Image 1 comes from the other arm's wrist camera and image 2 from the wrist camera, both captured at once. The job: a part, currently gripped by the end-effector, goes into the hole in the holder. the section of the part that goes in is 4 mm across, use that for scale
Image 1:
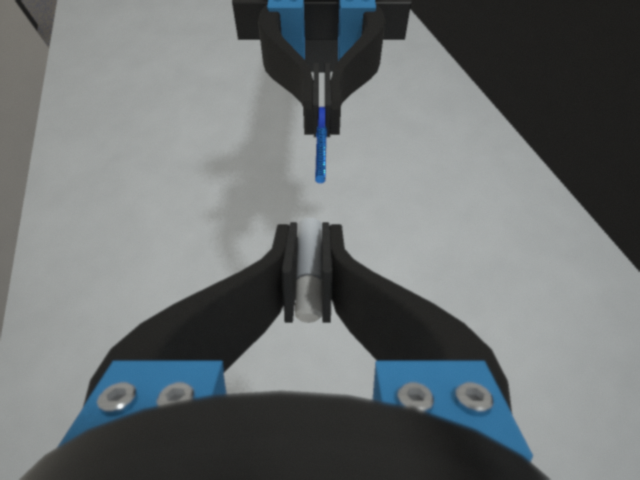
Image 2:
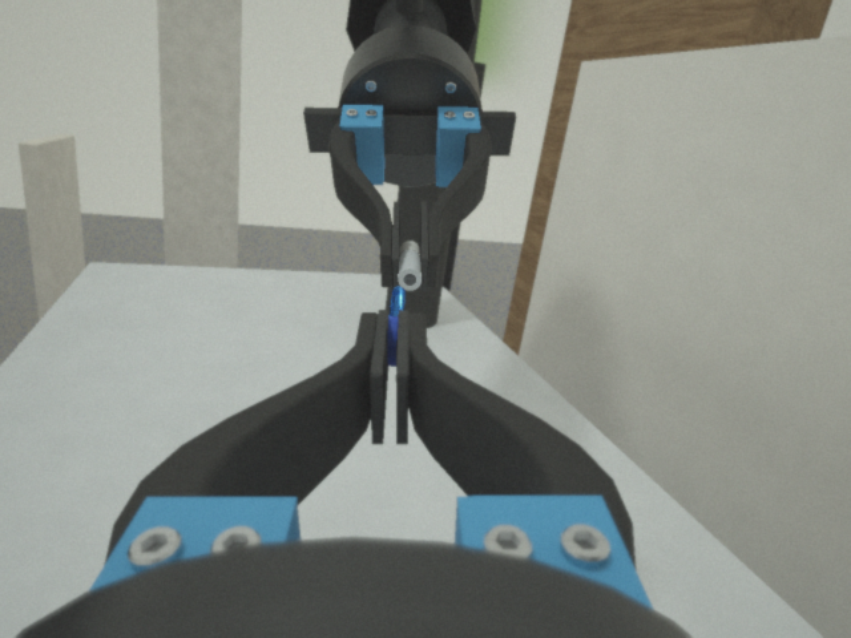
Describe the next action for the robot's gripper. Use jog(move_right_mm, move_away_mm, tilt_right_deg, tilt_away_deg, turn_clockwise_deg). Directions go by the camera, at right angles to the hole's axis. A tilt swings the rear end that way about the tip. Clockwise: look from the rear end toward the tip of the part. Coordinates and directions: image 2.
jog(3.4, 2.8, 1, 0, 0)
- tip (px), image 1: [320, 180]
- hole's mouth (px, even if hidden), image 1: [310, 225]
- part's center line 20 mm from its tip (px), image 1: [321, 143]
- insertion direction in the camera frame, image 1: [0.00, 0.80, -0.61]
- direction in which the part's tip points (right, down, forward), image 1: [-0.02, 0.80, -0.61]
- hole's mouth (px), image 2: [409, 279]
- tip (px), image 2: [398, 292]
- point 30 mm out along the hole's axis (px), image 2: [410, 315]
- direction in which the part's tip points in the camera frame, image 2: [-0.01, -0.41, 0.91]
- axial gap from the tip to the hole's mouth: 18.6 mm
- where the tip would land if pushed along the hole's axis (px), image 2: [399, 271]
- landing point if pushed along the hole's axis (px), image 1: [320, 219]
